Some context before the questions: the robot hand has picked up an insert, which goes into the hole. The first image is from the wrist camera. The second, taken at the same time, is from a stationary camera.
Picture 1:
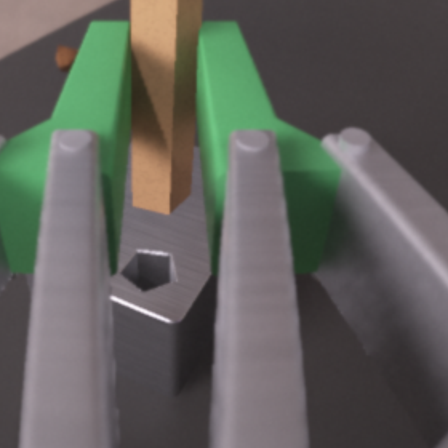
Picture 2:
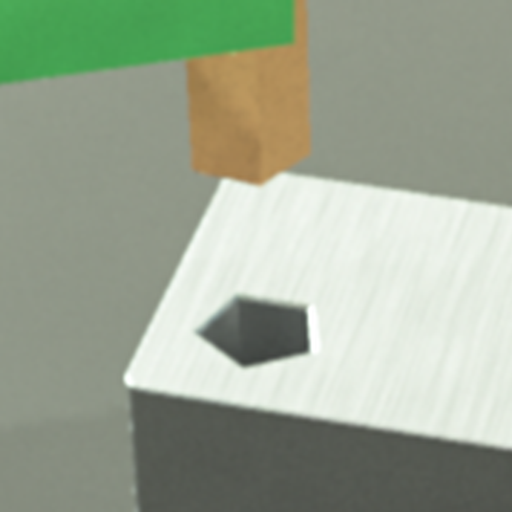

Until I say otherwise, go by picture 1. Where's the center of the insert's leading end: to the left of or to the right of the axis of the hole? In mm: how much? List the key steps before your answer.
Bottom at [159, 196], hole at [149, 269]
Gap along the axis ≈ 29.7 mm
Pushed straight in, it lands at [159, 273]
Its miss has a component of 10.2 px to the right
Scale that way ≈ 3.43 px/mm
Offset = 10.2 / 3.43 = 3.0 mm
Final answer: Right, 3.0 mm
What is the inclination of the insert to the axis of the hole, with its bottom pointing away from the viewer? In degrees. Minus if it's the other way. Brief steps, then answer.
If it were straight, the insert would be seen about 50° from end-on
It's seen about 49° from end-on
Its upper end leans 50 - 49 = 1° toward the viewer, so its bottom points away from the viewer
Final answer: 1
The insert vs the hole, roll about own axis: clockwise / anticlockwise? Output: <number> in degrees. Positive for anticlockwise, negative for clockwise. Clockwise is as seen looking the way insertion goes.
27
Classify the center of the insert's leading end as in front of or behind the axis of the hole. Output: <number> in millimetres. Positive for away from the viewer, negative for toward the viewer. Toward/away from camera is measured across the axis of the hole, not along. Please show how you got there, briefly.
Picture 1: bottom at [159, 196], hole at [149, 269]
Picture 2: bottom at [247, 155], hole at [260, 329]
Let g be the gap along the axis, d the offset away from picture 1's camera, and s the offset to the right in picture 1
s ≈ 3.0 mm
In picture 1 it looks 18.7 mm out along the axis: 0.67 g + 0.74 d - 0.01 s = 18.7
In picture 2 it looks -1.0 mm across the axis (right is positive): 0.97 d + 0.22 s = -1.0
Solving: g = 29.8 mm, d = -1.7 mm
Final answer: -1.7
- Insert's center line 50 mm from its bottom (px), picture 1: [163, 15]
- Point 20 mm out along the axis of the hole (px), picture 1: [148, 219]
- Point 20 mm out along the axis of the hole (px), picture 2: [256, 205]
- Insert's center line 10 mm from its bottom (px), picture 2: [244, 89]
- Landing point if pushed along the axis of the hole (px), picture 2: [253, 344]
